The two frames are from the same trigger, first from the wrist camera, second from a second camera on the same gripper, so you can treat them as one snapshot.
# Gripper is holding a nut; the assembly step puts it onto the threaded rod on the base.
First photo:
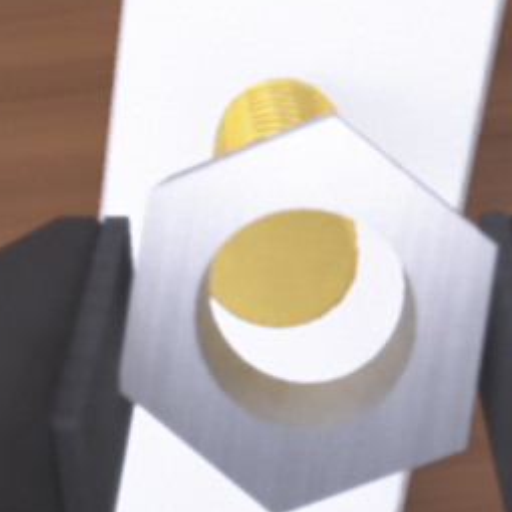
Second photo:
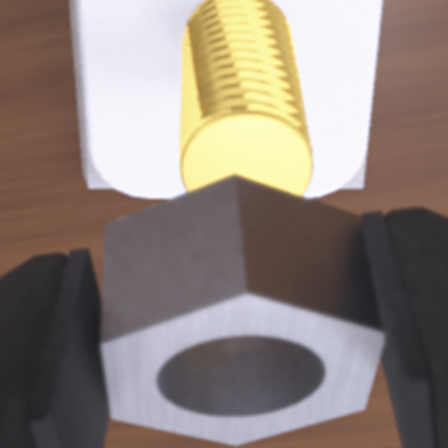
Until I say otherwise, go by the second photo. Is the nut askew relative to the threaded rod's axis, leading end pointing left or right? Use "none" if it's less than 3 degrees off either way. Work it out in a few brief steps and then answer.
Leading end at (229, 260)
10 mm back along its center line: (237, 345)
If it were straight, that would be at (232, 327)
The difference has a component of 3.9 px right
At about 10.31 px/mm, that's 3.9 / 10.31 = 0.4 mm
Its back end leans asin(0.4 / 10) = 2° that way, so its leading end points left
=> none
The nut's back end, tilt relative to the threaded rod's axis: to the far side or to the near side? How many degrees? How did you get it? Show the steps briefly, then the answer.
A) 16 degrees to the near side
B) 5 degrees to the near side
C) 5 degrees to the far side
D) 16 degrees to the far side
If it were straight, the nut would be seen about 40° from end-on
It's seen about 56° from end-on
Its back end leans 56 - 40 = 16° to the far side, so its leading end points to the near side
=> D
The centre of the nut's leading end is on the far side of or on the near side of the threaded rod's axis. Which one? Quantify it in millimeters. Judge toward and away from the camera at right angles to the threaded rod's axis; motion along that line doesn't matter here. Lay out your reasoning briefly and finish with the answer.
The second photo: leading end at (229, 260), threaded rod at (246, 170)
The first photo: leading end at (305, 284), threaded rod at (276, 258)
Let g be the gap along the axis, d the offset away from the second photo's camera, and s the offset to the right in the second photo
s ≈ -2.4 mm
In the second photo it looks 9.3 mm out along the axis: 0.57 g + 0.82 d + 0.02 s = 9.3
In the first photo it looks 2.1 mm out along the axis: 0.43 g - 0.9 d - 0.04 s = 2.1
Solving: g = 11.6 mm, d = 3.3 mm
=> 3.3 mm to the far side
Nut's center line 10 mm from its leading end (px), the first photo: (305, 308)
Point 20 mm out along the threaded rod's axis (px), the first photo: (273, 367)
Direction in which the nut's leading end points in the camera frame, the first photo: [0.08, 0.00, 1.00]
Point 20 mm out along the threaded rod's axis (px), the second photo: (255, 288)
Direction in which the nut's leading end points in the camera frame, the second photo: [-0.03, -0.73, 0.68]
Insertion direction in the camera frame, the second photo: [0.03, -0.52, 0.86]
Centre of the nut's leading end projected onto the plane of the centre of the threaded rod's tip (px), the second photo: (227, 194)
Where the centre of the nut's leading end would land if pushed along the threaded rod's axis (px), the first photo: (304, 228)
